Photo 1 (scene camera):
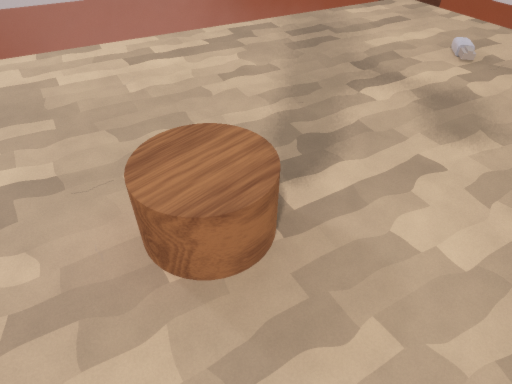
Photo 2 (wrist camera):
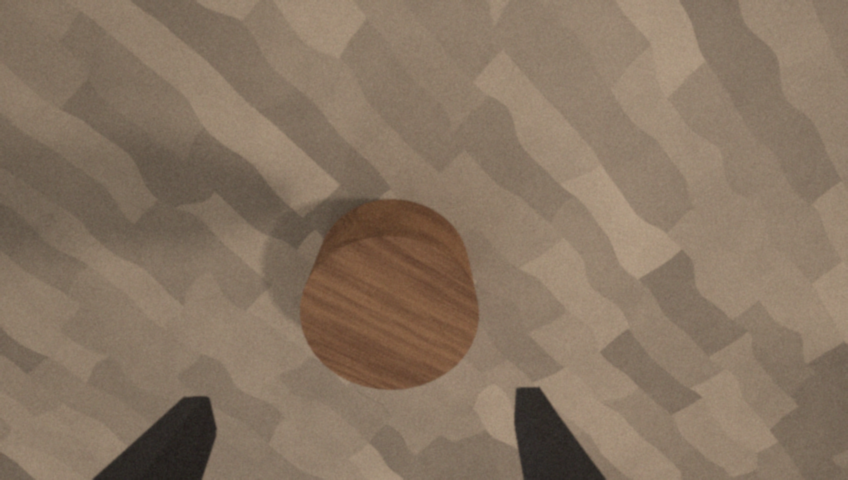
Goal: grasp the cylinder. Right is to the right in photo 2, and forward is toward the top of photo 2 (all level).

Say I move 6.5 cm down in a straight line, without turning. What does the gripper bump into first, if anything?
Nothing
